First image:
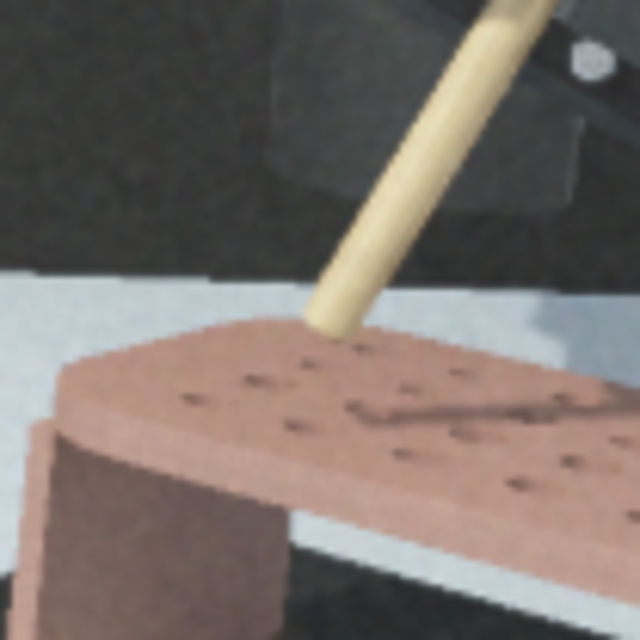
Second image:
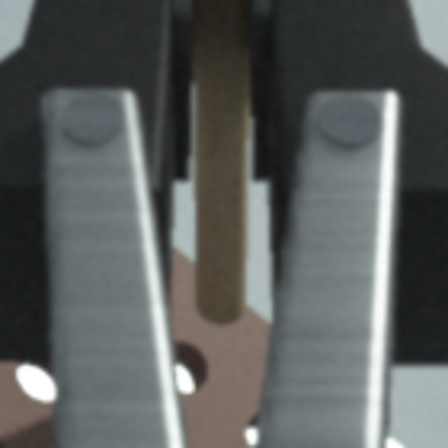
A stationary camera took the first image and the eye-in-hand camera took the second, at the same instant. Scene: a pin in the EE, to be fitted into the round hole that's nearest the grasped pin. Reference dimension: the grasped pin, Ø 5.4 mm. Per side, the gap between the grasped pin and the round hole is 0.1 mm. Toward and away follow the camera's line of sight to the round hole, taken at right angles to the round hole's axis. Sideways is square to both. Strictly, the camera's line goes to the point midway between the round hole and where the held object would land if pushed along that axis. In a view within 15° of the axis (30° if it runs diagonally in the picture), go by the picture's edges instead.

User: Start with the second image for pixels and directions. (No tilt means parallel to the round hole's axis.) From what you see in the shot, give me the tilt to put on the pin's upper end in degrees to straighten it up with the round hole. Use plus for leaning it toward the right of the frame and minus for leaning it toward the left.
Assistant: 23°
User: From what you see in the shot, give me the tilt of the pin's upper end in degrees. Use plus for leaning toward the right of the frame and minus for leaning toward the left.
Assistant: -23°
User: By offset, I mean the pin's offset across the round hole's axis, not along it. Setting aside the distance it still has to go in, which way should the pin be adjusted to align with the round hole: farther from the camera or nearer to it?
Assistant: Nearer
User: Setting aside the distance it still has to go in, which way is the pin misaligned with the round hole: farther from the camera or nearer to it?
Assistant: Farther
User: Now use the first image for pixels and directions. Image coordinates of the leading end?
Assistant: [324, 329]
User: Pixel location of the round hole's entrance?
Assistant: [313, 428]
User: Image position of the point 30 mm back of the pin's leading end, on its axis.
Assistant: [487, 61]
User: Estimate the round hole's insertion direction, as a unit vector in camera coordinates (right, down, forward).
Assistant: [-0.10, 0.99, 0.08]
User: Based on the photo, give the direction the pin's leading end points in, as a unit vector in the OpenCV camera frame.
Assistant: [-0.48, 0.85, 0.20]
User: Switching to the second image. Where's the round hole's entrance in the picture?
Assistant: [184, 365]
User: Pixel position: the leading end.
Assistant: [221, 306]
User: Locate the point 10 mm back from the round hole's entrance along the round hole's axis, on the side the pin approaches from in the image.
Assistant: [222, 317]
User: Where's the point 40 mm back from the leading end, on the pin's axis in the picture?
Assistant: [221, 25]
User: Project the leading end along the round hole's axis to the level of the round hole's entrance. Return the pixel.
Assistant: [184, 353]
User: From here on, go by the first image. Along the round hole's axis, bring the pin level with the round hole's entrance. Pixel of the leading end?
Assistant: [313, 431]
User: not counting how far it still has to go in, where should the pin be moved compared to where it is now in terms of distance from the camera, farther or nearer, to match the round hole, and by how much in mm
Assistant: farther, 1.3 mm
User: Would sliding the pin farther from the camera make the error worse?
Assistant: No
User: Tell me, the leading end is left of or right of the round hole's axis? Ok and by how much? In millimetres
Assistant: Right, 0.1 mm
